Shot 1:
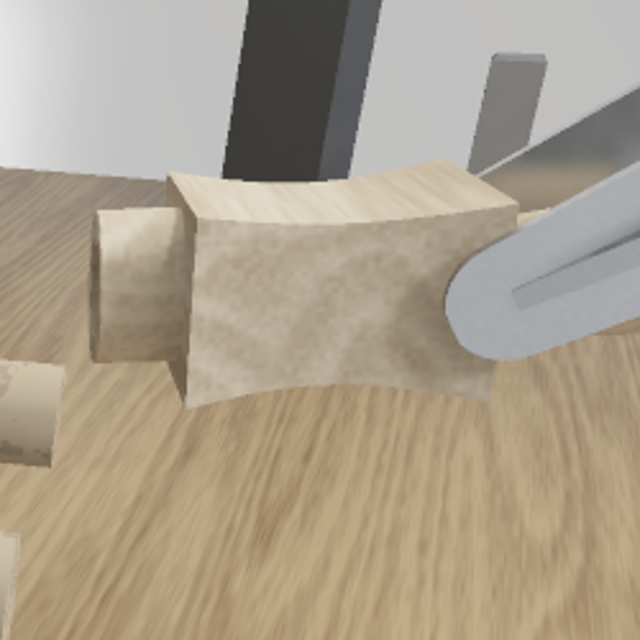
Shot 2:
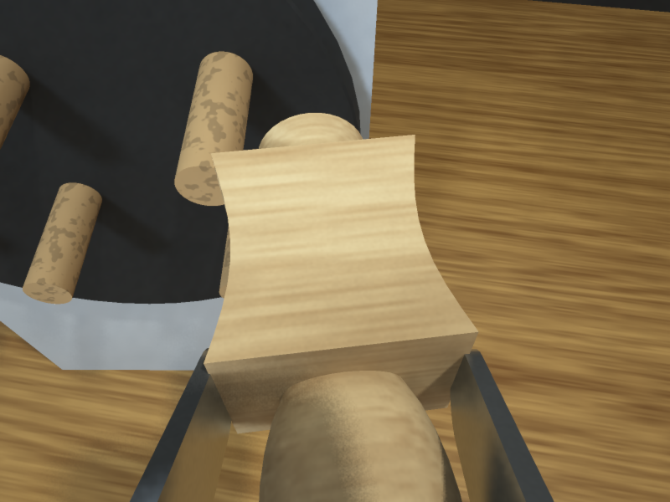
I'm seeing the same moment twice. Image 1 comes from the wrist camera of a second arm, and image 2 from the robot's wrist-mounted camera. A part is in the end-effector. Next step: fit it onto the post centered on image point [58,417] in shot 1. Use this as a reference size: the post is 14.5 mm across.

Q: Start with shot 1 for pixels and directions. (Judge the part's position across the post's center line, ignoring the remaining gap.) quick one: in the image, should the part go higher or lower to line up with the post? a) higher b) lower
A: b

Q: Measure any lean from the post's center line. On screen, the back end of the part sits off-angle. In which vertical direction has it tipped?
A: Up

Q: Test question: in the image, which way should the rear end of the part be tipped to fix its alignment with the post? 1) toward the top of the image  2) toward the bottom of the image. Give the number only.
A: 2

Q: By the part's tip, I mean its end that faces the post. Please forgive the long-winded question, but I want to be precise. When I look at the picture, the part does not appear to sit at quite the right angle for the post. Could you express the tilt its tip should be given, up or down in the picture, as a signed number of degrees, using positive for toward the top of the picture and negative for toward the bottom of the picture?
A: +6.6°

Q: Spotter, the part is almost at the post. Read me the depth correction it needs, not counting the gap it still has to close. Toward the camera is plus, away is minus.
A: +20.9 mm

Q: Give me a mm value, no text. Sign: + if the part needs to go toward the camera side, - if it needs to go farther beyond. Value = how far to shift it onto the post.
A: 20.9

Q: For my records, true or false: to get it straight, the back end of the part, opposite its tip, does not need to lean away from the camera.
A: True

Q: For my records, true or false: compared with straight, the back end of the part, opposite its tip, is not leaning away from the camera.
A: False

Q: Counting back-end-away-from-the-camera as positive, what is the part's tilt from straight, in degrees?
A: 5.7 degrees
